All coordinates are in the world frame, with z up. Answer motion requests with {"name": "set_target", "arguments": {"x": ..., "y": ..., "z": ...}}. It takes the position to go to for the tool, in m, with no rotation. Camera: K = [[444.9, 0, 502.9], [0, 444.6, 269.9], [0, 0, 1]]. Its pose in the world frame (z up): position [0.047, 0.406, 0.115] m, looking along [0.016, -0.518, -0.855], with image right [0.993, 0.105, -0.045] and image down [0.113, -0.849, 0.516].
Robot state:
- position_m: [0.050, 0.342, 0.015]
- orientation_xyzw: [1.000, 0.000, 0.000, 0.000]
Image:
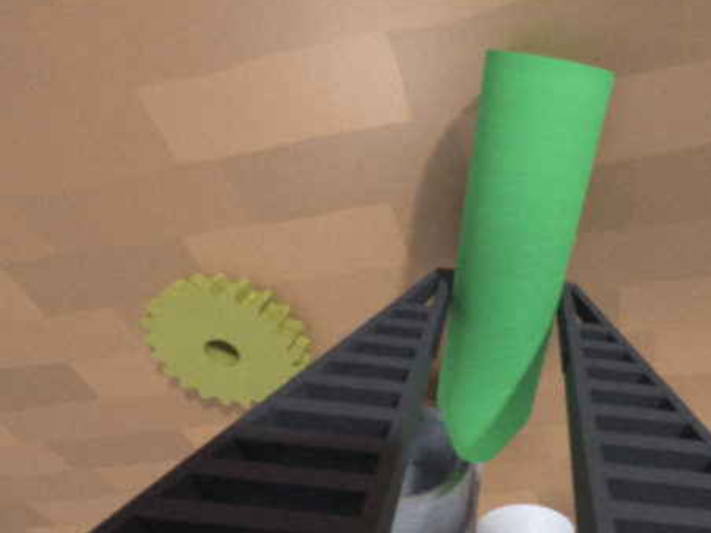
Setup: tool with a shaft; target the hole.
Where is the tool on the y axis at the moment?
0.342 m
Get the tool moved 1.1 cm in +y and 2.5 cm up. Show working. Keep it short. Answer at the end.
Now at [0.050, 0.342, 0.015]
Move by [0.000, 0.011, 0.025]
x: 0.050 + 0.000 = 0.050
y: 0.342 + 0.011 = 0.353
z: 0.015 + 0.025 = 0.040
Answer: {"name": "set_target", "arguments": {"x": 0.050, "y": 0.353, "z": 0.040}}
